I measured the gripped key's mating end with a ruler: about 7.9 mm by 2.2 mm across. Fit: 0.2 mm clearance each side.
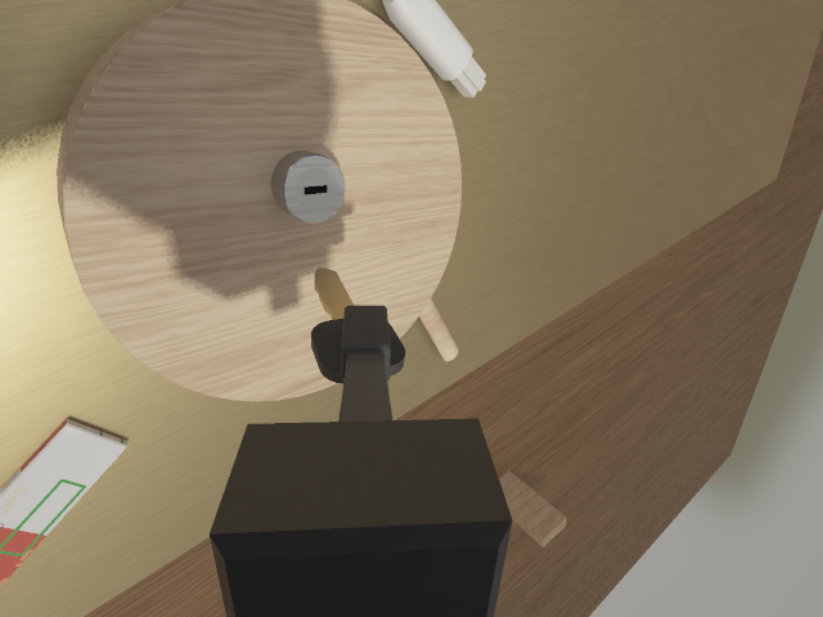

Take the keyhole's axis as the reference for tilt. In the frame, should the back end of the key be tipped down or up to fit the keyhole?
up

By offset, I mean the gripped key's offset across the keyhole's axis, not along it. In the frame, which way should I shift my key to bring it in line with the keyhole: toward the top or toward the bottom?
top

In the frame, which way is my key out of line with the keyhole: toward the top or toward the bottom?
bottom

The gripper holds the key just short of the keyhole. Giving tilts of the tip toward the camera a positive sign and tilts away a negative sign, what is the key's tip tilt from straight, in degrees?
-7°

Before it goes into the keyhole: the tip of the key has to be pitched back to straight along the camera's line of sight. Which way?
Toward the lens

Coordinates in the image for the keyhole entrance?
(315,189)

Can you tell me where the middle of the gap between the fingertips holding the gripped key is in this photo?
(365,346)

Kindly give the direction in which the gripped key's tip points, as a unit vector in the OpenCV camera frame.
[-0.38, -0.55, 0.75]

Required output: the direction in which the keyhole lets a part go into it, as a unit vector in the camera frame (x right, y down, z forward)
[-0.60, -0.37, 0.71]

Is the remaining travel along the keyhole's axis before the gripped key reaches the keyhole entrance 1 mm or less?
No

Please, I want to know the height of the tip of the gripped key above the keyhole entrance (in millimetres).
19.0

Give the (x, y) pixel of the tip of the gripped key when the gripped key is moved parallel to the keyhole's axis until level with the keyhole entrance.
(294,253)

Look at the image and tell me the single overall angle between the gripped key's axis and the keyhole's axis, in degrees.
16
